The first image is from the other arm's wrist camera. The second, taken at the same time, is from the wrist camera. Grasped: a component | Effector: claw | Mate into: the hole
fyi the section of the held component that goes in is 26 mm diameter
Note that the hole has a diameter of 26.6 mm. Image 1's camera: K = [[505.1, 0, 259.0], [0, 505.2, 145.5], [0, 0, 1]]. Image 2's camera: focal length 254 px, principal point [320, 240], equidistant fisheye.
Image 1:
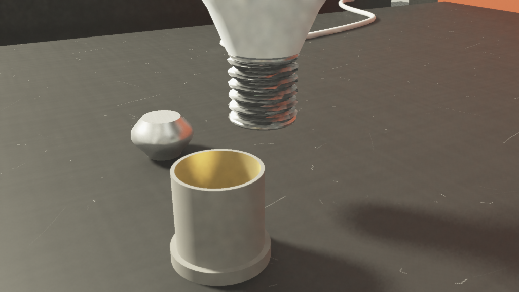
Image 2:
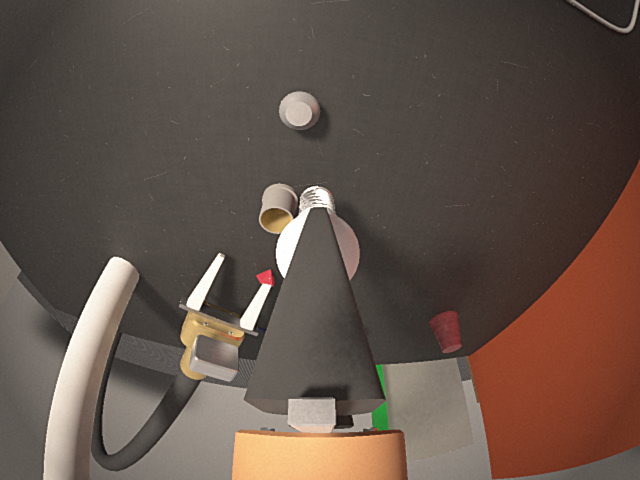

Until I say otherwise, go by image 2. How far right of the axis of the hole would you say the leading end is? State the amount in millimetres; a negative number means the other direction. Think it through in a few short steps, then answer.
Leading end at [316, 199], hole at [276, 220]
Gap along the axis ≈ 1.8 mm
Pushed straight in, it lands at [316, 198]
Its miss has a component of 37.8 px right
Scale that way ≈ 1.26 px/mm
Offset = 37.8 / 1.26 = 30.0 mm
Final answer: 30.0

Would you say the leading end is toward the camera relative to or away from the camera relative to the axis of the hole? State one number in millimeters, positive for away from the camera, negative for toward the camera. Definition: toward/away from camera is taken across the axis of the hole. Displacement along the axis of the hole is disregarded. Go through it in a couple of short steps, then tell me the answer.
Image 2: leading end at [316, 199], hole at [276, 220]
Image 1: leading end at [262, 119], hole at [217, 168]
Let g be the gap along the axis, d the offset away from image 2's camera, and s the offset to the right in image 2
s ≈ 30.1 mm
In image 2 it looks -21.5 mm out along the axis: 0.65 g + 0.76 d - 0.08 s = -21.5
In image 1 it looks 17.5 mm out along the axis: 0.9 g - 0.41 d + 0.17 s = 17.5
Solving: g = 1.7 mm, d = -26.5 mm
Final answer: -26.5

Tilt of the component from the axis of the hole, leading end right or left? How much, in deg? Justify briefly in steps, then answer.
Leading end at [316, 199]
10 mm back along its center line: [316, 207]
If it were straight, that would be at [316, 207]
The difference has a component of 0.2 px right
At about 1.37 px/mm, that's 0.2 / 1.37 = 0.1 mm
Its back end leans asin(0.1 / 10) = 1° that way, so its leading end points left
Final answer: left, 1°
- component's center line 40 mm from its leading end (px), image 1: [263, 9]
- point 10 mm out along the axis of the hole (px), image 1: [216, 138]
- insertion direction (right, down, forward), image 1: [0.00, 0.92, 0.40]
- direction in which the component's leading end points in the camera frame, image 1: [0.00, 0.92, 0.39]
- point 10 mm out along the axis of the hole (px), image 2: [274, 228]
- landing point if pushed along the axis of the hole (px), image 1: [262, 123]

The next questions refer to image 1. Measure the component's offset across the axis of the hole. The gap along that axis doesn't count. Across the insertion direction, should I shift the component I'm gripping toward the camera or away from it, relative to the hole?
I should shift it toward the camera.

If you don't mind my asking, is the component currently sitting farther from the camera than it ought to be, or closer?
farther
